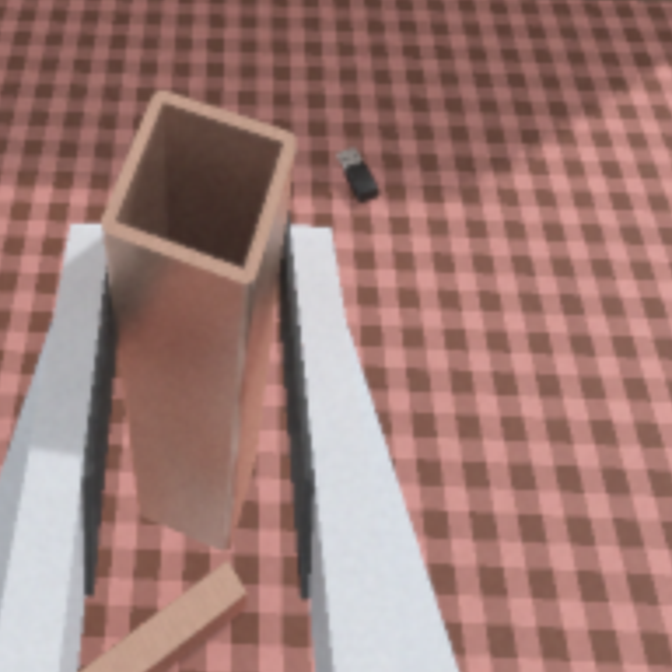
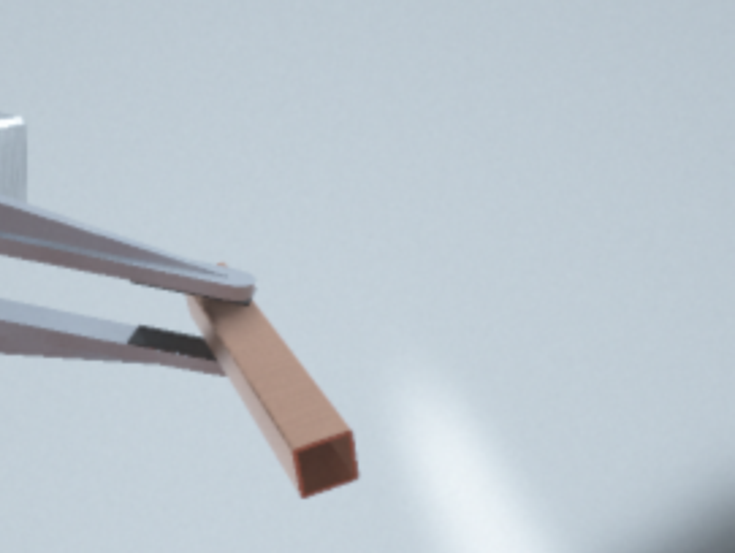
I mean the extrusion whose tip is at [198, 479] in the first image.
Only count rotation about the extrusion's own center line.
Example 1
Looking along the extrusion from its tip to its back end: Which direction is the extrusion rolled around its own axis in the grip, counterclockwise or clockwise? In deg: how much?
19 degrees counterclockwise
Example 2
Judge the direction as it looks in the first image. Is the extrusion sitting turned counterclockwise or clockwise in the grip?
Clockwise
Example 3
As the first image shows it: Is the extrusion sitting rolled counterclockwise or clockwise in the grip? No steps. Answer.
Clockwise
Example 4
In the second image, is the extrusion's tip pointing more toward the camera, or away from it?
Toward
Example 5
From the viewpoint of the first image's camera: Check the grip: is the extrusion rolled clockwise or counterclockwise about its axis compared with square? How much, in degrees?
19 degrees clockwise
